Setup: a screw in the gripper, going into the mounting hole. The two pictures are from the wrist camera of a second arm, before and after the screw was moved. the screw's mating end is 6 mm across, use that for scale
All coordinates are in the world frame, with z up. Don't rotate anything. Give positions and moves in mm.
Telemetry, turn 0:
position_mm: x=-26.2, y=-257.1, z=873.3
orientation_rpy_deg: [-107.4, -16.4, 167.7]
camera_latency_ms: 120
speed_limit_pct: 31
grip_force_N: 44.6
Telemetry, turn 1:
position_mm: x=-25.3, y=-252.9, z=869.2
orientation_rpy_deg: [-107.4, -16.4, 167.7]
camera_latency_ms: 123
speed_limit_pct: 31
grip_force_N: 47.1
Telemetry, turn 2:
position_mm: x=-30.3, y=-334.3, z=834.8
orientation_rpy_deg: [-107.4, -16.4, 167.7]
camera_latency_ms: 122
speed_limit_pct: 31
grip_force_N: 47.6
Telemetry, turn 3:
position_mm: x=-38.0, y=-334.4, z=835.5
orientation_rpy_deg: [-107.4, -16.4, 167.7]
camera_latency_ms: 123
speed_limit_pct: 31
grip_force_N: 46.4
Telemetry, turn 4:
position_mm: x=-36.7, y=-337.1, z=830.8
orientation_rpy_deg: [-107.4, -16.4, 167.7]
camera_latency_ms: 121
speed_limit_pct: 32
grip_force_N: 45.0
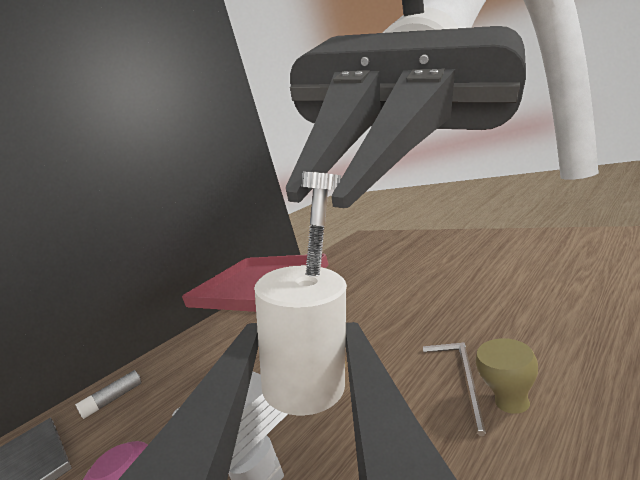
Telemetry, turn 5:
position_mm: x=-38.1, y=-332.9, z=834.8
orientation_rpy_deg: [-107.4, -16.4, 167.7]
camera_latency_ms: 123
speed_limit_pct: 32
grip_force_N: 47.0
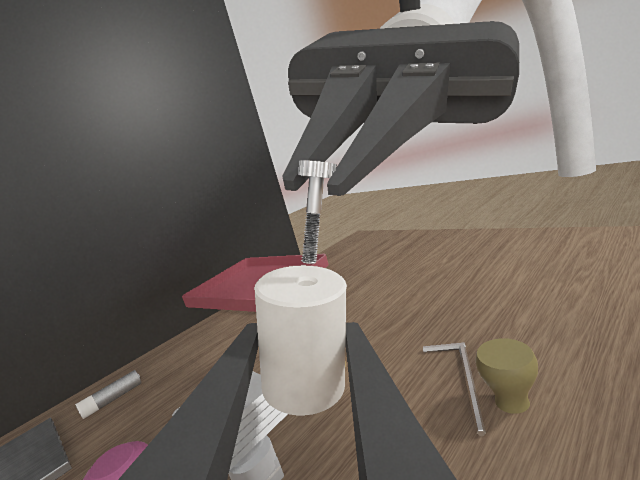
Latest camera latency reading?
123 ms

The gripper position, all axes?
x=-38.1, y=-332.9, z=834.8
